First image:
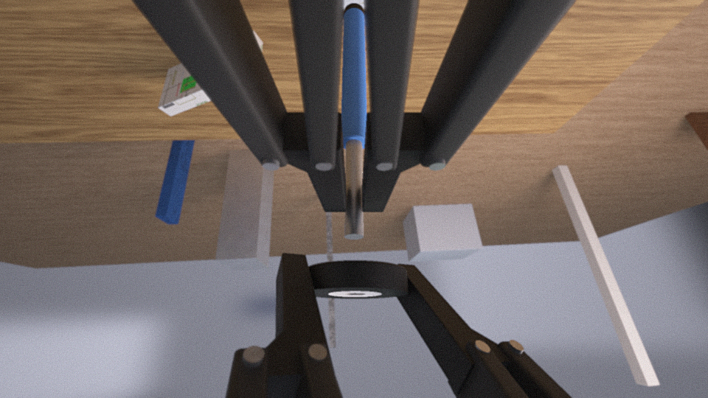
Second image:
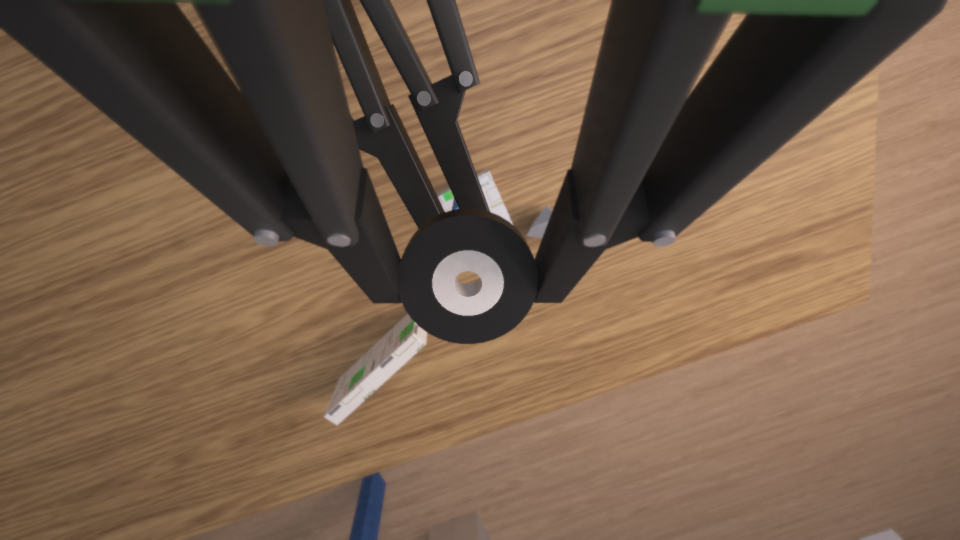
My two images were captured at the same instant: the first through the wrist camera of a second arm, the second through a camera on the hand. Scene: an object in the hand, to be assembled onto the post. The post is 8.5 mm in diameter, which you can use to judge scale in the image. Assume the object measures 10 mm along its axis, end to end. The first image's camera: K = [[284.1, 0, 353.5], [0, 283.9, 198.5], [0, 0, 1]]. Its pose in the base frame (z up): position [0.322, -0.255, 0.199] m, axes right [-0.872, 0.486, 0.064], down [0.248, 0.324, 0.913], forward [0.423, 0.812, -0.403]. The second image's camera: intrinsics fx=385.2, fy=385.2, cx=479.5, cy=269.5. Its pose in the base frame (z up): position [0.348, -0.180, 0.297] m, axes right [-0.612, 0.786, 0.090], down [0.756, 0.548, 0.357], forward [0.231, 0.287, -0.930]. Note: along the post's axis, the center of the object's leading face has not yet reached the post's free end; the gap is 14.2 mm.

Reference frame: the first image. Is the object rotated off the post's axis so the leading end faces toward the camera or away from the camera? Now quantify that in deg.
0°
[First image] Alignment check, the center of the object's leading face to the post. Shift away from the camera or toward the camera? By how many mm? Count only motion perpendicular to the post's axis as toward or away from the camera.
3 mm toward
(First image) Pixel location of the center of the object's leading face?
(355, 270)
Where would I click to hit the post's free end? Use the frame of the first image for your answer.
(353, 236)
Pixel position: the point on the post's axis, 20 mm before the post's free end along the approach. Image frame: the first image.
(353, 283)
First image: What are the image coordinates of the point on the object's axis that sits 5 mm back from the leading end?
(355, 282)
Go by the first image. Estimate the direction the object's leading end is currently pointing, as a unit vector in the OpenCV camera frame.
[0.00, -0.91, 0.41]
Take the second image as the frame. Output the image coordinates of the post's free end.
(463, 251)
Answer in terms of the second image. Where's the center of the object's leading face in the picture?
(468, 272)
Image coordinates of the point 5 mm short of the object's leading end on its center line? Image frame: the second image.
(468, 278)
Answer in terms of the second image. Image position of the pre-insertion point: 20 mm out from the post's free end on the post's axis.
(463, 272)
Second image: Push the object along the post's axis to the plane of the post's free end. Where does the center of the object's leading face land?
(468, 257)
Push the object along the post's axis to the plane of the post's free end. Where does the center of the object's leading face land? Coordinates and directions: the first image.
(355, 238)
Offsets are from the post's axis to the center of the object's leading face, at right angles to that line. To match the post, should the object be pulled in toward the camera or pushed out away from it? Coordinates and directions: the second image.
Pulled in
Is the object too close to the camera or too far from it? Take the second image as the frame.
Too far
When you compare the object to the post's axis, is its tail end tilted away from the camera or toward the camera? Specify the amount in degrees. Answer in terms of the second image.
0°
